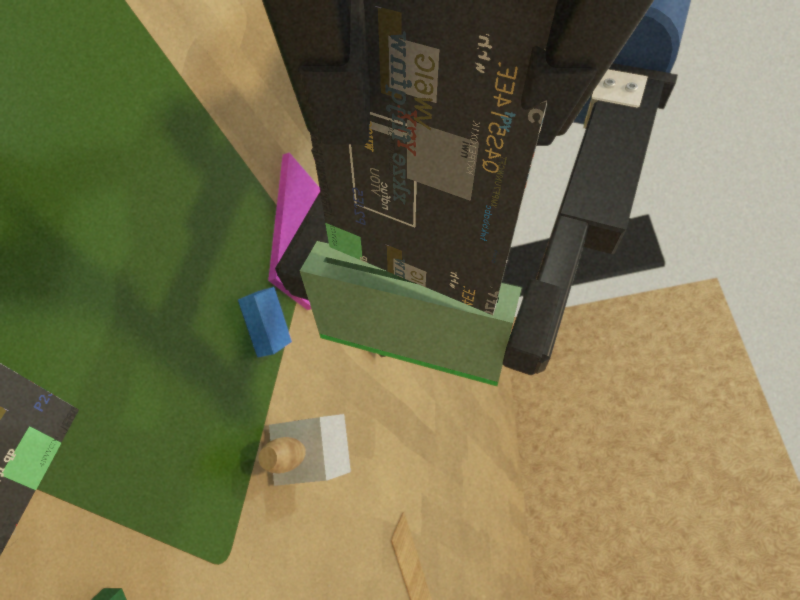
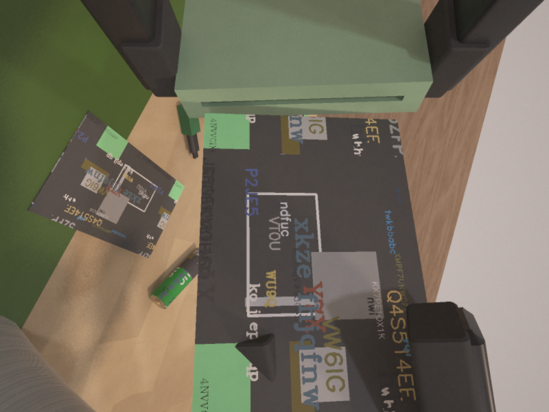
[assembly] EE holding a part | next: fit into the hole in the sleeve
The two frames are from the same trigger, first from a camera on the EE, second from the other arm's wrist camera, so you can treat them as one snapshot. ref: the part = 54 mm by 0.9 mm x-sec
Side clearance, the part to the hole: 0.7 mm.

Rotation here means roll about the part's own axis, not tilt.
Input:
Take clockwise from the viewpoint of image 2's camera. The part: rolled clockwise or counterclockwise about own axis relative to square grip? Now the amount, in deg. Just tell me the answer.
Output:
28° clockwise
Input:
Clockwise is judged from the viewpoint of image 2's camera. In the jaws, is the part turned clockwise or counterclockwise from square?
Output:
clockwise
